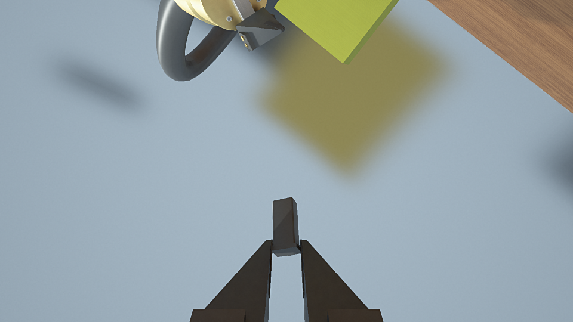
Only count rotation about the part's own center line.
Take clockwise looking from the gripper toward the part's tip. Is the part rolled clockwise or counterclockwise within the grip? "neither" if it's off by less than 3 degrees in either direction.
Counterclockwise

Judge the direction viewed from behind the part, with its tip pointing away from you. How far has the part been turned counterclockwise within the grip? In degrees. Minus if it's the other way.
19

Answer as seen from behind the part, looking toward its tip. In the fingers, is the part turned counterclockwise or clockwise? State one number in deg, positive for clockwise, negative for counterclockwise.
-19

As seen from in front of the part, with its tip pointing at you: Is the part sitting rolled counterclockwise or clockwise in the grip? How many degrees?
19 degrees clockwise

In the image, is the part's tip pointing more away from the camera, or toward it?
Away
